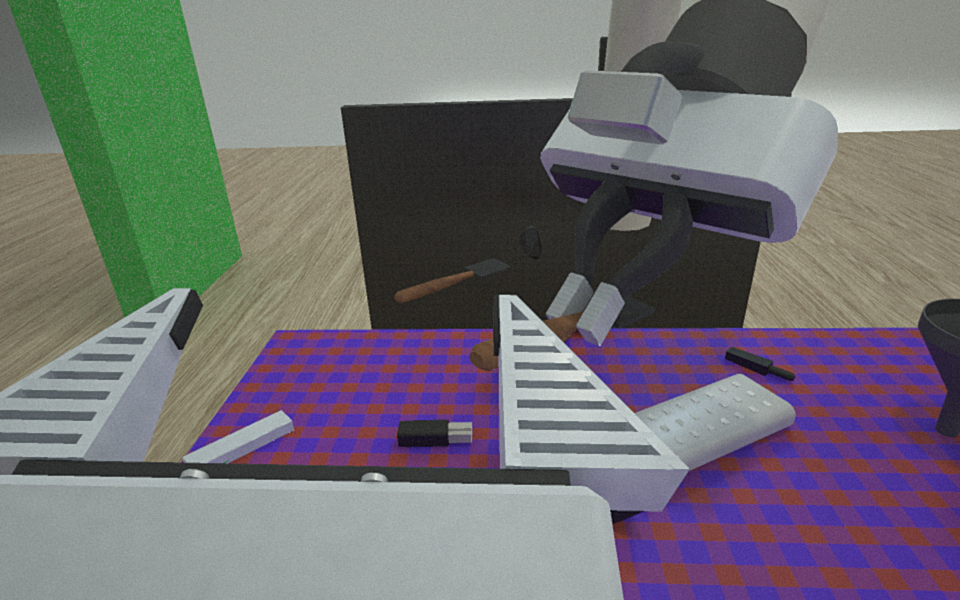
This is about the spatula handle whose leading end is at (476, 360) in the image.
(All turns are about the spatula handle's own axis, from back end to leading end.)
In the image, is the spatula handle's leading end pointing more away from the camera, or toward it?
toward

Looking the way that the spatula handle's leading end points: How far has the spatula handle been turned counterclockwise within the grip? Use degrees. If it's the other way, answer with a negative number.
8

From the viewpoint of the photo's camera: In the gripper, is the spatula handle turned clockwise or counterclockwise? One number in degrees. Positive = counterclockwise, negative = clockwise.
-8
